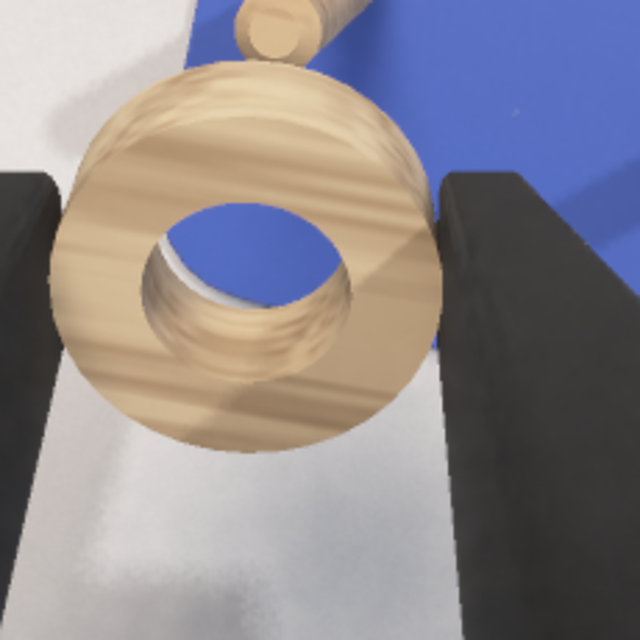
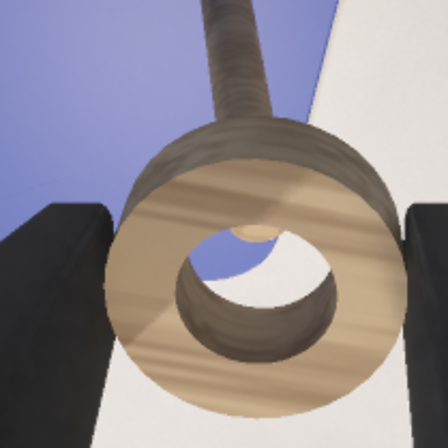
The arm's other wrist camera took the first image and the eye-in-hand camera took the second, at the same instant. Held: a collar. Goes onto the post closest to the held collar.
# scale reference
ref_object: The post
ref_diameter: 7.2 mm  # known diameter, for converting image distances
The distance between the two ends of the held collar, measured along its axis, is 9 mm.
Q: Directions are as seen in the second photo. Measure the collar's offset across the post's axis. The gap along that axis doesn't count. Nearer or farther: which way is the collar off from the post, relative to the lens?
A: Nearer
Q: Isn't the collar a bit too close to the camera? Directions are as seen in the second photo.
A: Yes
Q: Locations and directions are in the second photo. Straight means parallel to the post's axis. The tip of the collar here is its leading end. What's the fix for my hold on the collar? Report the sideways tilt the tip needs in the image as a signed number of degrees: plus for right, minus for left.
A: -7°
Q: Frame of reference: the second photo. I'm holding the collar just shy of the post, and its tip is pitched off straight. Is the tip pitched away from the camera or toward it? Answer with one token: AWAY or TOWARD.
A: AWAY
